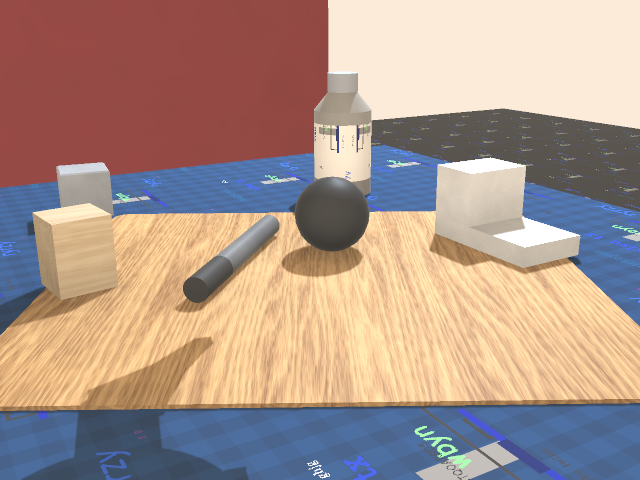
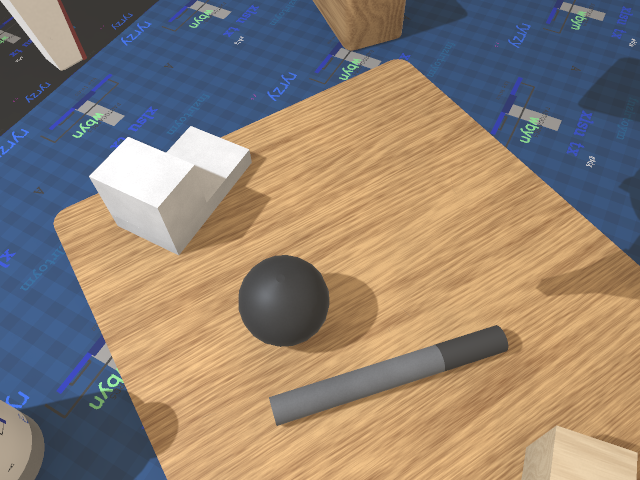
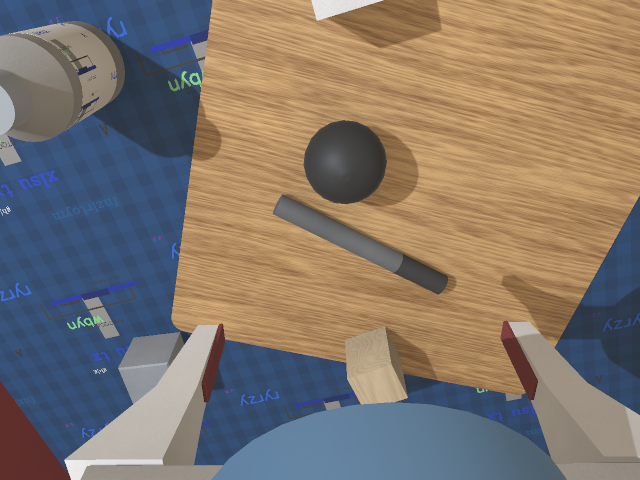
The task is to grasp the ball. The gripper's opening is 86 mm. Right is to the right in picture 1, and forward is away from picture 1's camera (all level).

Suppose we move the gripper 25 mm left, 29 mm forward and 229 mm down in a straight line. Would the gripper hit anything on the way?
Yes
